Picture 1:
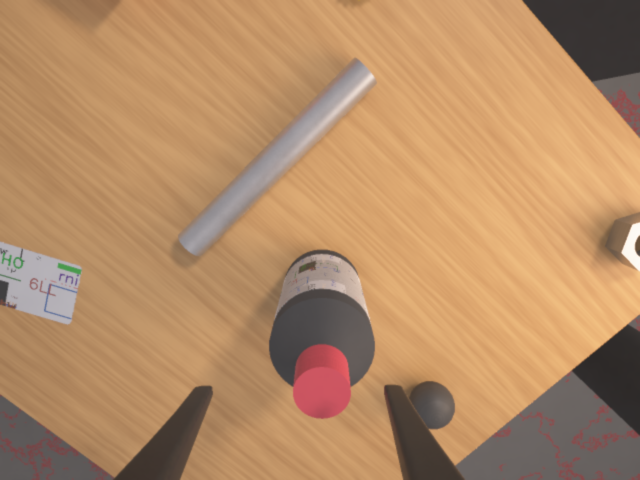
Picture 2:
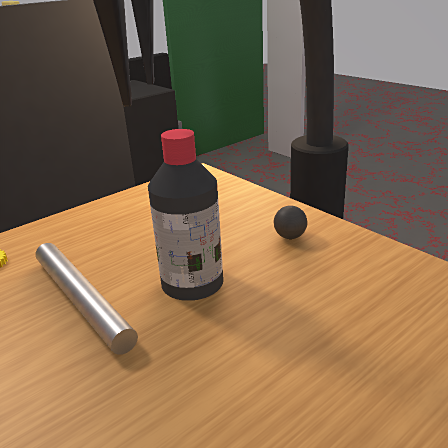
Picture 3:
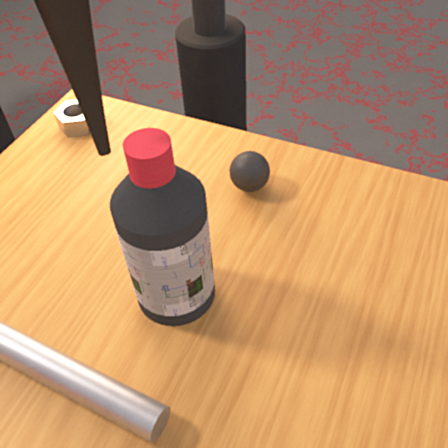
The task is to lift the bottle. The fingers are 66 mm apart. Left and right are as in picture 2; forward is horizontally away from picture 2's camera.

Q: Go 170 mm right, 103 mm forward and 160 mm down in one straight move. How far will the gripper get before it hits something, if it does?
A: All the way
